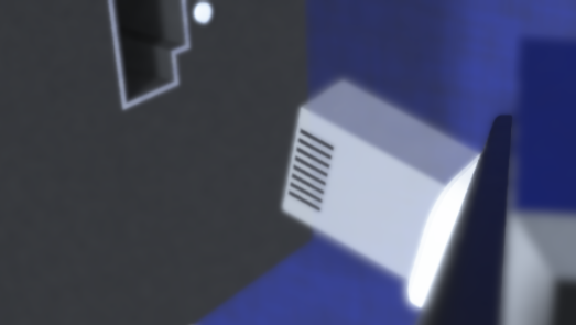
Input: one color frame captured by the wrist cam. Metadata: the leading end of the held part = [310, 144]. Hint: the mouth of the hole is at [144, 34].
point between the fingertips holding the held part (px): [547, 262]
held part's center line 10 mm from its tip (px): [402, 195]
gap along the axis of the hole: 22.2 mm
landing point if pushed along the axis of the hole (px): [120, 85]
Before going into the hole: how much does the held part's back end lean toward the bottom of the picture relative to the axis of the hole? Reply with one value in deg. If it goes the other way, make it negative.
+12
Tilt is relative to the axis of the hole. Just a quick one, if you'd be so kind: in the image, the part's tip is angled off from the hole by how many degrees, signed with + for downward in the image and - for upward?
-12°
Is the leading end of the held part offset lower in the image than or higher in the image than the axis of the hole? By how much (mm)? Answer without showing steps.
lower, 5.5 mm
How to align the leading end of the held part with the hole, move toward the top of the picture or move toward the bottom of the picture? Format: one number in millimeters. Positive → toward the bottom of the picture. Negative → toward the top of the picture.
-5.5
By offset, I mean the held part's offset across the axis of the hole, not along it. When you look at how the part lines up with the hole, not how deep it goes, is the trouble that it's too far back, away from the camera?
No
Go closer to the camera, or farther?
Farther.
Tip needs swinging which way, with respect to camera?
Away from the camera.
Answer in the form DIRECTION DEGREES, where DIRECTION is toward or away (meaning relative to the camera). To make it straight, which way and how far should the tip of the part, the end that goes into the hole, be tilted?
away 9
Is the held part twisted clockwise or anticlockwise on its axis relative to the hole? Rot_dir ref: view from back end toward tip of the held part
anticlockwise
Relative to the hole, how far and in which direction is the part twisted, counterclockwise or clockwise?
It's twisted 3° counterclockwise.
